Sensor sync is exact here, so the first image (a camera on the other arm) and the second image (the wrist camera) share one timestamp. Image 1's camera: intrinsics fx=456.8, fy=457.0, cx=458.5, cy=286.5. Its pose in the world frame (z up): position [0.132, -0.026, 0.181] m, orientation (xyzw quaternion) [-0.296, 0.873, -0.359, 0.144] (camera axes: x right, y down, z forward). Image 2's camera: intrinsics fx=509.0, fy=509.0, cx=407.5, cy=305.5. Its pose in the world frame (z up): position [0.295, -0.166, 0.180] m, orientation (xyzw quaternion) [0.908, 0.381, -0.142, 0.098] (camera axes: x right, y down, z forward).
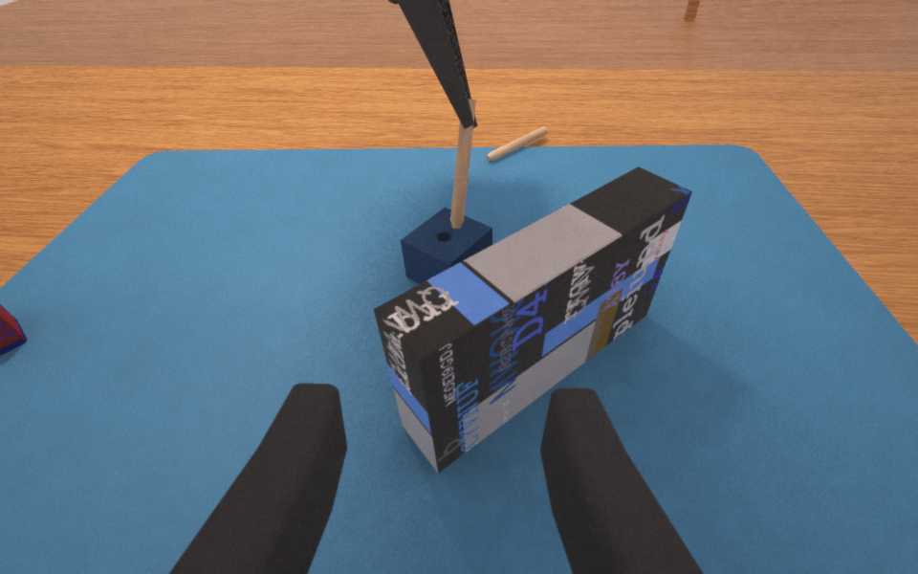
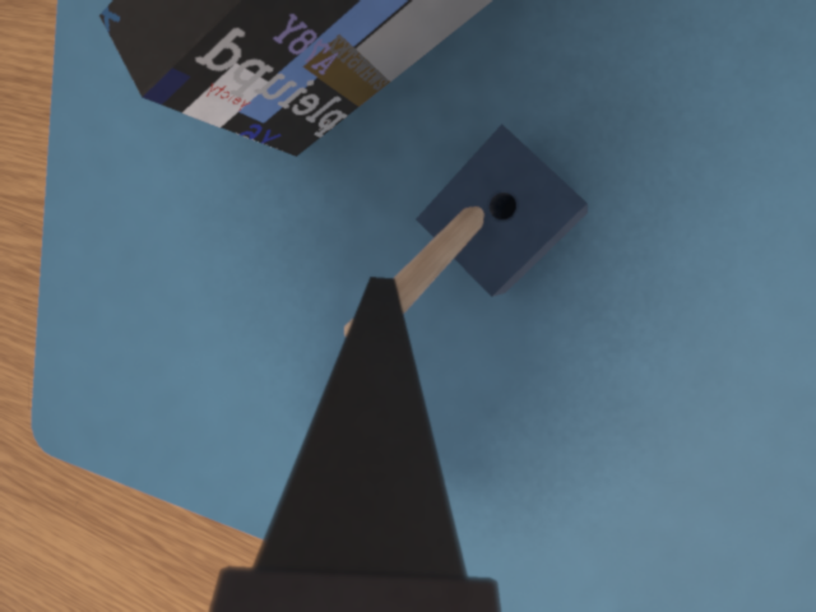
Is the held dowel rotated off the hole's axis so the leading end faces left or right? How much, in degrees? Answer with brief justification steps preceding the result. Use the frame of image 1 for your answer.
Leading end at (456, 228)
50 mm back along its center line: (465, 131)
If it were straight, that would be at (451, 141)
The difference has a component of 16.3 px right
At about 2.05 px/mm, that's 16.3 / 2.05 = 8.0 mm
Its rear end leans asin(8.0 / 50) = 9° that way, so its leading end points left
So: 9 degrees left
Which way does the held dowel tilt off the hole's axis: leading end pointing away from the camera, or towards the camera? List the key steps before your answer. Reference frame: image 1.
If it were straight, the held dowel would be seen about 53° from end-on
It's seen about 82° from end-on
Its rear end leans 82 - 53 = 29° away from the camera, so its leading end points towards the camera
So: Towards
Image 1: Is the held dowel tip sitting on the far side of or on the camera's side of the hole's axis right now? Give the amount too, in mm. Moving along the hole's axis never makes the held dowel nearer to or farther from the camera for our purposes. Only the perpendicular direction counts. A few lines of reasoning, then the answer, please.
Leading end at (456, 228), hole at (444, 236)
Gap along the axis ≈ 2.8 mm
Pushed straight in, it lands at (456, 232)
Its miss has a component of 3.0 px away from the camera
Scale that way ≈ 1.14 px/mm
Offset = 3.0 / 1.14 = 2.6 mm
So: 2.6 mm to the far side
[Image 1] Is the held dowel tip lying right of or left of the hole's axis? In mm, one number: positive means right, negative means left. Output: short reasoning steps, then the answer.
Leading end at (456, 228), hole at (444, 236)
Gap along the axis ≈ 2.8 mm
Pushed straight in, it lands at (456, 232)
Its miss has a component of 12.7 px right
Scale that way ≈ 1.84 px/mm
Offset = 12.7 / 1.84 = 6.9 mm
So: 6.9
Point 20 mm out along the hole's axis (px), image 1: (441, 205)
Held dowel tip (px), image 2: (476, 213)
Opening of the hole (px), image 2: (502, 206)
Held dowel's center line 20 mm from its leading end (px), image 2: (449, 242)
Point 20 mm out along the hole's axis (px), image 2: (490, 197)
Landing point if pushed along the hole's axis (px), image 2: (478, 214)
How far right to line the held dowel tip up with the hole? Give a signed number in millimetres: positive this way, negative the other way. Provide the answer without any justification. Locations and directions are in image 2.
7.0
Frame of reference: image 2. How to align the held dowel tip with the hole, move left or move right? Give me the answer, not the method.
Right
